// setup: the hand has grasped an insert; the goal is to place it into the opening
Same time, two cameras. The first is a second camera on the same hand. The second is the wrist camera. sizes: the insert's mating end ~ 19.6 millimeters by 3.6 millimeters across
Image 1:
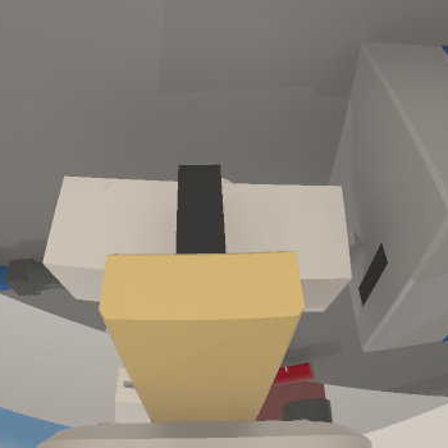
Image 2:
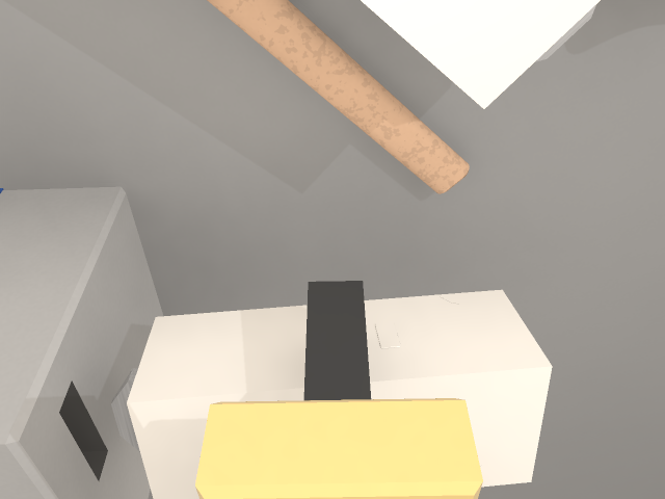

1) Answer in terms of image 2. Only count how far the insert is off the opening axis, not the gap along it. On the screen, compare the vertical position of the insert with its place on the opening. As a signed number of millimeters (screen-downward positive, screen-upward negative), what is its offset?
-2.6 mm
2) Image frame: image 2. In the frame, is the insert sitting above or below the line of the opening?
Above
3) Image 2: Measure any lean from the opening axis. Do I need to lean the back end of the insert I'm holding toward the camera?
Yes.
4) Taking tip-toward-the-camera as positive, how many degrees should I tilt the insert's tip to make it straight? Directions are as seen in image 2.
-1.6 degrees
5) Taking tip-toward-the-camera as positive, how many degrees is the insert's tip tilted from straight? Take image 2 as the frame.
1.6 degrees
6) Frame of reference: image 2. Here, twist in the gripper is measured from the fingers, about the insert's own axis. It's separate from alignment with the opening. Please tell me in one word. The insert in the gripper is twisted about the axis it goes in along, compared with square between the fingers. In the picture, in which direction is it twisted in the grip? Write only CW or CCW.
CW
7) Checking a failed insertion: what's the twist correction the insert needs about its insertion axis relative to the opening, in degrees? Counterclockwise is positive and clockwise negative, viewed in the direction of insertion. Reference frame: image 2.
12.3°
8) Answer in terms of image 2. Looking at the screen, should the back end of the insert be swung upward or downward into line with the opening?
downward
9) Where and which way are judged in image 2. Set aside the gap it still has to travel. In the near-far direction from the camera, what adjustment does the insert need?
Move it nearer the camera.
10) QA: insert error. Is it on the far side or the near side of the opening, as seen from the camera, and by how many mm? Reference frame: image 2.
Far side, 6.0 mm
